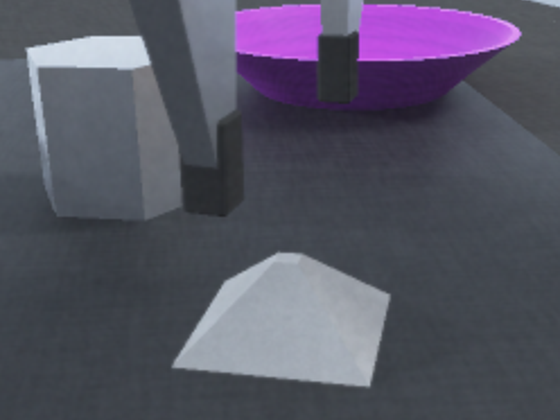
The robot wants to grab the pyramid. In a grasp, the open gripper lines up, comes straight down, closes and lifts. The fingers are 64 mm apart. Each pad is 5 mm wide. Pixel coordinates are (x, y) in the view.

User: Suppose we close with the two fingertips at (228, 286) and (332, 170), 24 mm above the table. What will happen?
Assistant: The fingers miss it, and close on air.
